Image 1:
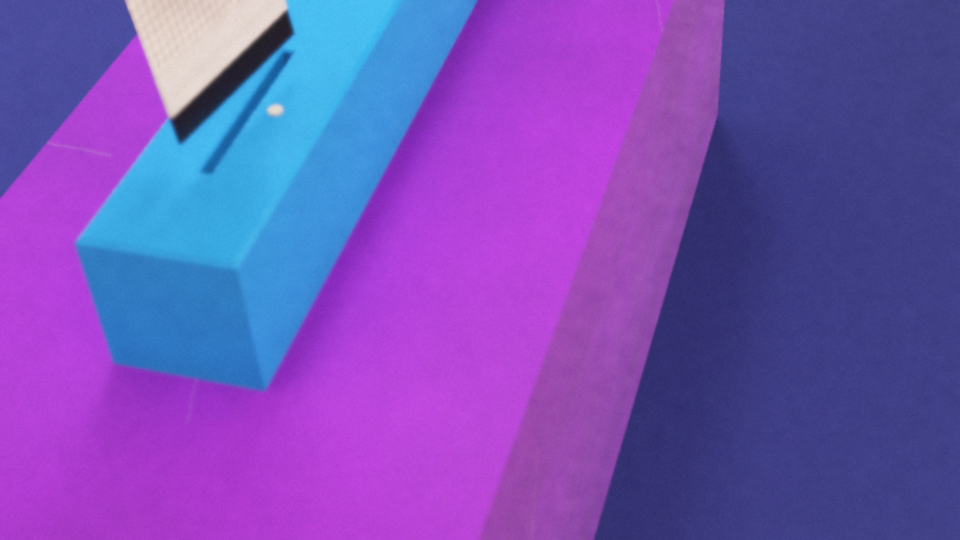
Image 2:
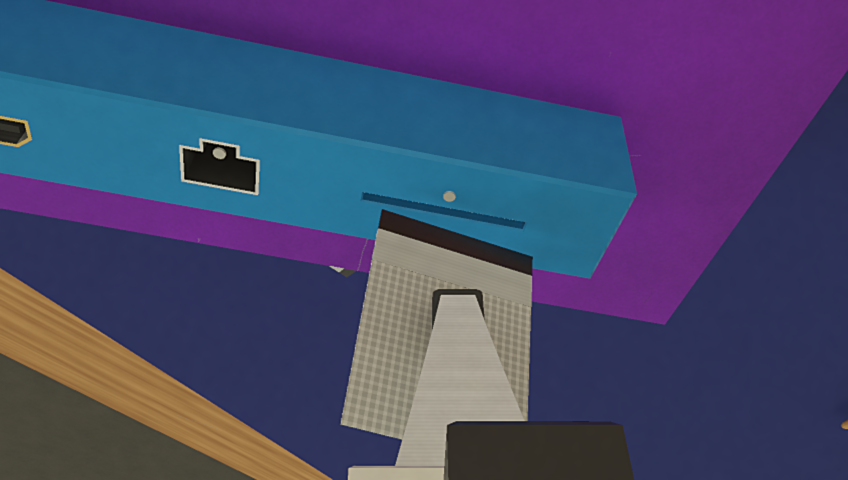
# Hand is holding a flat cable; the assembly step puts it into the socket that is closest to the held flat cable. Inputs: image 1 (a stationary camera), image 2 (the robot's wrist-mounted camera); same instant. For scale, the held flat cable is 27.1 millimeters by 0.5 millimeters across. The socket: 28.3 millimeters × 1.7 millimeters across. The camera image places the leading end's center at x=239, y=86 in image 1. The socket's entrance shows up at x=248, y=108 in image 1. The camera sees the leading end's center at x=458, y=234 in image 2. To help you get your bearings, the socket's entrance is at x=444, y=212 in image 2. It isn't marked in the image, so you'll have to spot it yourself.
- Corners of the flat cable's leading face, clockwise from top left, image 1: x=181, y=141, x=289, y=36, x=292, y=36, x=184, y=141
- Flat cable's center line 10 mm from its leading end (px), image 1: x=217, y=19
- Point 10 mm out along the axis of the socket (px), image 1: x=236, y=46
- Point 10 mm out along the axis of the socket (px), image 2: x=441, y=254
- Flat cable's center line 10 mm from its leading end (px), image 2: x=453, y=284
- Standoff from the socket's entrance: 5.4 mm
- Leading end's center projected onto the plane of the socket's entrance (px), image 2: x=459, y=211
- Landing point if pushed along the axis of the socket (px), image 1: x=246, y=119
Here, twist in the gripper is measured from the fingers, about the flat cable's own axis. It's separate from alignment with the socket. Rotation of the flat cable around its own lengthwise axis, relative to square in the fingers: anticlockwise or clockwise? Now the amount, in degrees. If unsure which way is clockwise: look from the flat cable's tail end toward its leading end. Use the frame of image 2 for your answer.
Clockwise, 20 deg
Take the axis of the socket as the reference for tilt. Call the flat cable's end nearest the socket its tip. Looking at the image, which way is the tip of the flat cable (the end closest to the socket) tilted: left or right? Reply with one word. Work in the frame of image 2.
right
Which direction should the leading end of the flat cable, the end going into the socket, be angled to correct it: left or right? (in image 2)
left
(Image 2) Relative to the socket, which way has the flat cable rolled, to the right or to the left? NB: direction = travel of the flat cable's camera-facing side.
Right
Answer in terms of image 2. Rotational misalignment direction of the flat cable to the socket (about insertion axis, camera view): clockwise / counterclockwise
clockwise
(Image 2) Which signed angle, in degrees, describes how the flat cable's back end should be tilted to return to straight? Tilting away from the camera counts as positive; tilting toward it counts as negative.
-8°
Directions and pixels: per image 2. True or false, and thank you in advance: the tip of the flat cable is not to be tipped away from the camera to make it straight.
False
